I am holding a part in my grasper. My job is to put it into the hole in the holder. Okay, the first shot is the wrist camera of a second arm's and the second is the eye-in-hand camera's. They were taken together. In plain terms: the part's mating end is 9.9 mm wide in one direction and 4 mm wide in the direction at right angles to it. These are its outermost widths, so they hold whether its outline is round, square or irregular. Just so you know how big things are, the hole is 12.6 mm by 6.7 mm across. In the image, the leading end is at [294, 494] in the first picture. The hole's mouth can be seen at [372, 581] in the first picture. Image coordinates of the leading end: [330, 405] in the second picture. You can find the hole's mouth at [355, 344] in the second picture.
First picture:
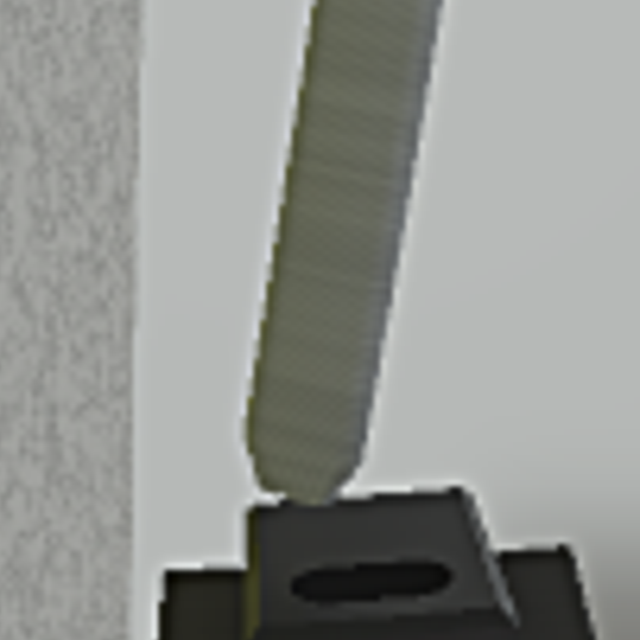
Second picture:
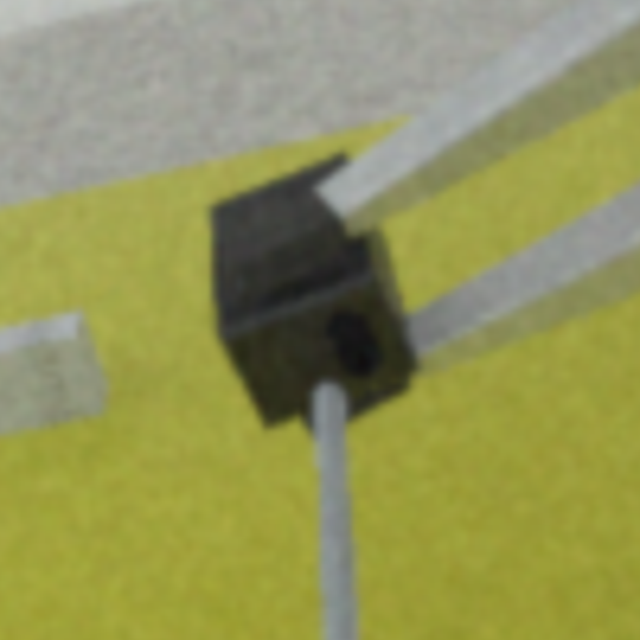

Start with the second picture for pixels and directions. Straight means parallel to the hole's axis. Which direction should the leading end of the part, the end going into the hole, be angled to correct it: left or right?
left

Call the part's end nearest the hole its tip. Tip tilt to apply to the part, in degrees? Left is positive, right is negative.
+2°

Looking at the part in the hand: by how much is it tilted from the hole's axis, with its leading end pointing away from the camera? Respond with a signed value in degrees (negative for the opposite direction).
12

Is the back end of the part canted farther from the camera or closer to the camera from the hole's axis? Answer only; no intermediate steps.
closer

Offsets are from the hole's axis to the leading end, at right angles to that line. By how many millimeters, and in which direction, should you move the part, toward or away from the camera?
7 mm toward the camera

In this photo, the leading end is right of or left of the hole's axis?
left

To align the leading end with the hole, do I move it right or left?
right

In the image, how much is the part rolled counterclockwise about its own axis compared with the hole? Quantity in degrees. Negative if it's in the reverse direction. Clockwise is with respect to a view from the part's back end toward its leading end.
-21
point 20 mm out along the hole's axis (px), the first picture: [358, 338]
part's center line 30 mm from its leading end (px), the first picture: [356, 131]
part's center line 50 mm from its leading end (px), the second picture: [337, 556]
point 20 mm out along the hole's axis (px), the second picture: [369, 417]
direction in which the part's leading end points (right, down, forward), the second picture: [-0.01, -0.12, 0.99]
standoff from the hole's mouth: 5 mm
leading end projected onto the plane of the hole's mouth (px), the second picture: [327, 387]
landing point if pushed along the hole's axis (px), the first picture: [298, 550]

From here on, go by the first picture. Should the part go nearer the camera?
Yes

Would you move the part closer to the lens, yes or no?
Yes

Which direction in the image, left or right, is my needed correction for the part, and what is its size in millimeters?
Right, 6 mm

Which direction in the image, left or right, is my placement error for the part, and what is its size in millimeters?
Left, 6 mm
